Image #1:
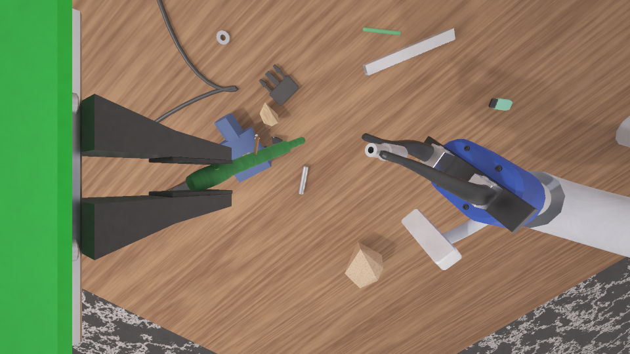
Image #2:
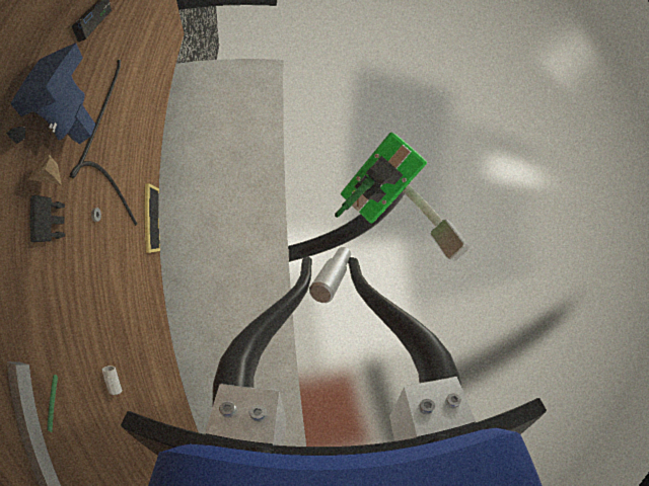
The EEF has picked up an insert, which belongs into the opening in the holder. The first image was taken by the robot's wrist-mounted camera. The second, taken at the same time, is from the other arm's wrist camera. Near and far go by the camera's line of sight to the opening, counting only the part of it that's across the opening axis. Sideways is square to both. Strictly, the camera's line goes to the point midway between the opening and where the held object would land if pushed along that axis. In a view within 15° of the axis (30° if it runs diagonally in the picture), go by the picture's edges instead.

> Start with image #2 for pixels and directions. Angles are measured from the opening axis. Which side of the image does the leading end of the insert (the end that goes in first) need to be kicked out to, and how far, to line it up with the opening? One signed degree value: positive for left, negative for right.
-4°
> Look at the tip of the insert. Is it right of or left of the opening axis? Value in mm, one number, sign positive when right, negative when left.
-18.6
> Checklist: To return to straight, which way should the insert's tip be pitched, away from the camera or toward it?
The tip should be pitched 20° toward the camera.
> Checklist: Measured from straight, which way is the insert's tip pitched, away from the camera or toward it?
The tip is pitched 20° away from the camera.
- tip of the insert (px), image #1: (303, 139)
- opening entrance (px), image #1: (370, 150)
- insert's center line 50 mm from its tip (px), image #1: (231, 168)
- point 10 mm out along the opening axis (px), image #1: (362, 148)
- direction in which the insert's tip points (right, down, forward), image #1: [0.62, -0.35, 0.71]
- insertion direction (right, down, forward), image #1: [0.69, 0.00, 0.72]
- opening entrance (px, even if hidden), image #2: (343, 253)
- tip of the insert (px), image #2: (336, 215)
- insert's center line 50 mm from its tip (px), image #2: (363, 187)
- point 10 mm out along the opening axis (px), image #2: (347, 246)
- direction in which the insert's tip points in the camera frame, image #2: [-0.54, 0.56, -0.63]
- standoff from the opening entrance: 42.9 mm
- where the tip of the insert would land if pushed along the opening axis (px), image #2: (316, 238)
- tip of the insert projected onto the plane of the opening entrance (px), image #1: (347, 146)
